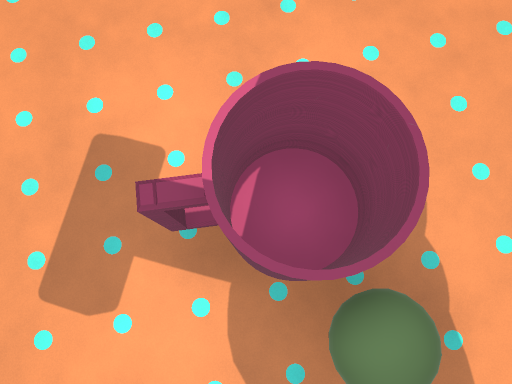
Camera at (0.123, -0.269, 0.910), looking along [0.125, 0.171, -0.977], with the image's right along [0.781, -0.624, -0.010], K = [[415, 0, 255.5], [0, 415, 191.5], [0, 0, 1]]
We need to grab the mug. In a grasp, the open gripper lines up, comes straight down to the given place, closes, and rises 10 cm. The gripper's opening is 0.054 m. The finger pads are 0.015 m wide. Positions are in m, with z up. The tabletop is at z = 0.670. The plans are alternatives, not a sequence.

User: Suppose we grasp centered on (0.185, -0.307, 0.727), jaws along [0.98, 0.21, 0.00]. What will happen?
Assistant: The fingers miss it, and close on air.

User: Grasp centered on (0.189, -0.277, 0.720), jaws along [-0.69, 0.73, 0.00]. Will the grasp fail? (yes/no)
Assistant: no

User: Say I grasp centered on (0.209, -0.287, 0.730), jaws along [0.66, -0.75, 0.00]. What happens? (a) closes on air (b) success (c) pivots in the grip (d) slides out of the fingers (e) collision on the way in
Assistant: b

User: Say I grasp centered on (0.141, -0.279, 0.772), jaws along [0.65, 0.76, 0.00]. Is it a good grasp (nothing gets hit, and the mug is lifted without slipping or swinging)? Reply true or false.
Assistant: false
